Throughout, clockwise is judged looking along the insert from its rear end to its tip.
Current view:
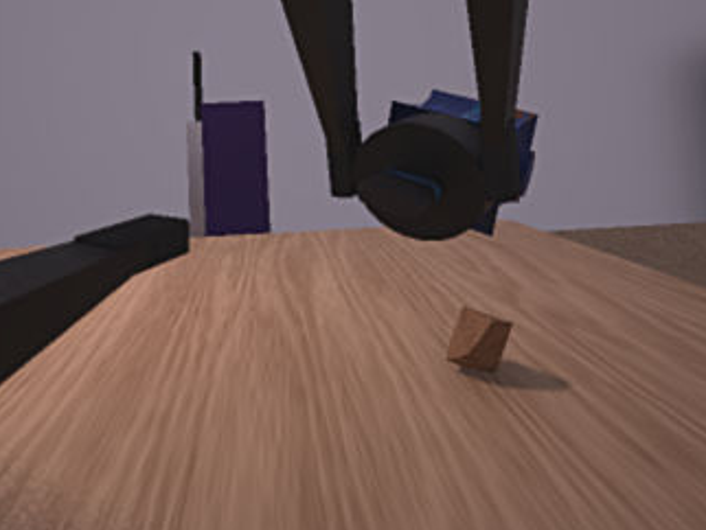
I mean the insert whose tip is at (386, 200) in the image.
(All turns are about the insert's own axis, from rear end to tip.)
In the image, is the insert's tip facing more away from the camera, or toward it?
toward

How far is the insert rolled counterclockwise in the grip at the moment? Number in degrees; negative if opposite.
17
